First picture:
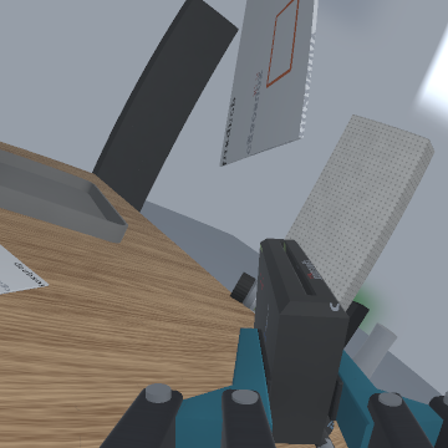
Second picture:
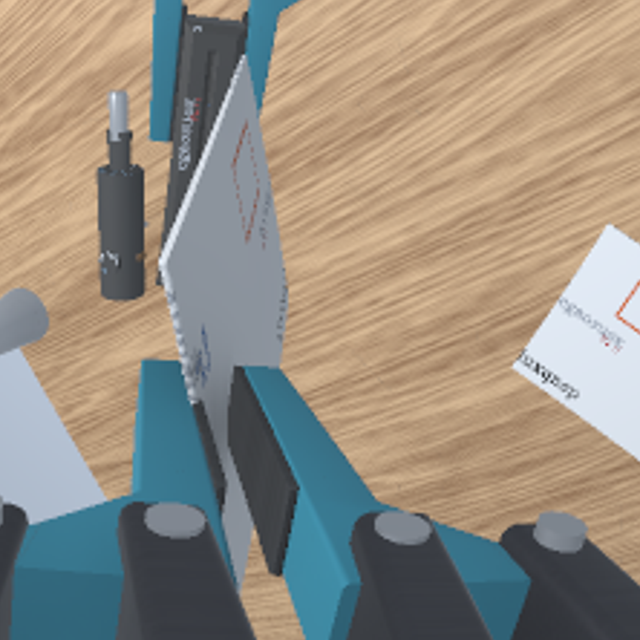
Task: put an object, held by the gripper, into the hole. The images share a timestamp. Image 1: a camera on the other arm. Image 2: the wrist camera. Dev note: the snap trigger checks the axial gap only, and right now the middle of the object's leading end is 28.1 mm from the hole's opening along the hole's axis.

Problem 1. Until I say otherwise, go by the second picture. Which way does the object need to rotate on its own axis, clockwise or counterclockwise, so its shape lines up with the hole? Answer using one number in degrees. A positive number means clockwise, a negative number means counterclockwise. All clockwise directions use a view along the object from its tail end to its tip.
17.7

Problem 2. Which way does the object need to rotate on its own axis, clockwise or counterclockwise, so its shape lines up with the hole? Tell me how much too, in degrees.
Clockwise, 17.7 deg
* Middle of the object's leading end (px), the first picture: [250, 155]
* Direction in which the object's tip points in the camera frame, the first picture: [-0.16, 0.97, 0.20]

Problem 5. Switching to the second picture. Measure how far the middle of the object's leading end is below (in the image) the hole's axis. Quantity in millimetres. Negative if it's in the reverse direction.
-4.0
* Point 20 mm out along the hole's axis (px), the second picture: [199, 187]
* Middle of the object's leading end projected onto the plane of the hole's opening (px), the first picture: [245, 262]

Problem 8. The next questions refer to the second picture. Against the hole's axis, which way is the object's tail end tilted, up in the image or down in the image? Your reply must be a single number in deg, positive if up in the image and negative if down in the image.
-9.4

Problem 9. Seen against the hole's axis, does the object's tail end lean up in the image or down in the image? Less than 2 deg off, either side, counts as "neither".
Down

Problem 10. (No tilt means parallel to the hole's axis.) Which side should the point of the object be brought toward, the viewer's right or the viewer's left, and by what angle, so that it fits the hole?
The viewer's left, 7.7°

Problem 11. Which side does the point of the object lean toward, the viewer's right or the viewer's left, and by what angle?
The viewer's right, 7.7°

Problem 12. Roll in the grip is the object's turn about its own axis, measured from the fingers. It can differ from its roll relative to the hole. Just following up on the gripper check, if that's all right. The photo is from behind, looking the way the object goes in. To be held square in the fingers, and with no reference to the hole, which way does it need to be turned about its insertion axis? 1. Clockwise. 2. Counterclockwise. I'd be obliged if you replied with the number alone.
1

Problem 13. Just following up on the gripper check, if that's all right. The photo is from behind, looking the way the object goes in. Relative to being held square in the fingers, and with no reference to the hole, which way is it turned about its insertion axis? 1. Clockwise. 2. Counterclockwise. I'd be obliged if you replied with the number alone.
2
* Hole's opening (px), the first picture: [293, 260]
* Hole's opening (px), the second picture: [199, 167]
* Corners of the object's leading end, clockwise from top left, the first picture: [220, 166], [295, 138], [299, 139], [223, 166]
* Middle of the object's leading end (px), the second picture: [268, 182]
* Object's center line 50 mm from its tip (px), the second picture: [242, 308]
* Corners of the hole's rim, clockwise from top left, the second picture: [209, 56], [215, 57], [189, 271], [183, 270]
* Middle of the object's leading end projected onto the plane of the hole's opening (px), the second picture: [259, 154]
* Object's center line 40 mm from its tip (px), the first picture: [269, 23]
